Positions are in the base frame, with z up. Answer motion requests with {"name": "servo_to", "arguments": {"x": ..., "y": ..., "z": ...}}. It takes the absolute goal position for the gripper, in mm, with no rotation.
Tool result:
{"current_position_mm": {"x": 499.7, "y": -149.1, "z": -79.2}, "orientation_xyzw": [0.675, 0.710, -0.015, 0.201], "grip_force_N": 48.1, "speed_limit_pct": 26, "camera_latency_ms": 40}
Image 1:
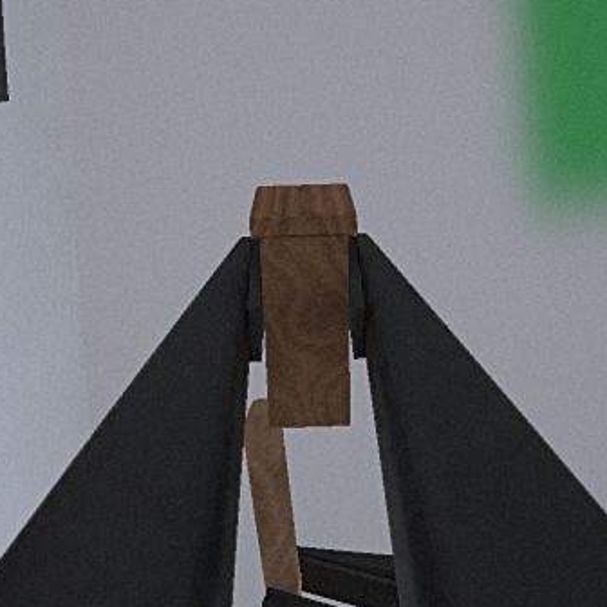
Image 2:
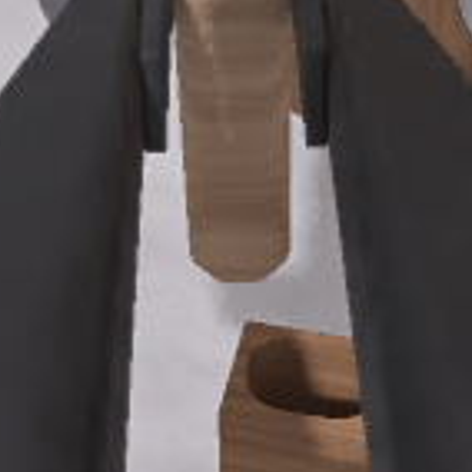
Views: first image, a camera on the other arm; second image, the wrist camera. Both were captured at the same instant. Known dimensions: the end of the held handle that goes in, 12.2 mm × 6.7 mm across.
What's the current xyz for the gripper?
{"x": 499.7, "y": -149.1, "z": -79.2}

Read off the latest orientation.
[0.675, 0.710, -0.015, 0.201]

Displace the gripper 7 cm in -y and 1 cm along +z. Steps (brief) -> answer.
Now at {"x": 499.7, "y": -149.1, "z": -79.2}
Move by {"x": 0.0, "y": -70.0, "z": 10.0}
x: 499.7 + 0.0 = 499.7
y: -149.1 - 70.0 = -219.1
z: -79.2 + 10.0 = -69.2
Answer: {"name": "servo_to", "arguments": {"x": 499.7, "y": -219.1, "z": -69.2}}
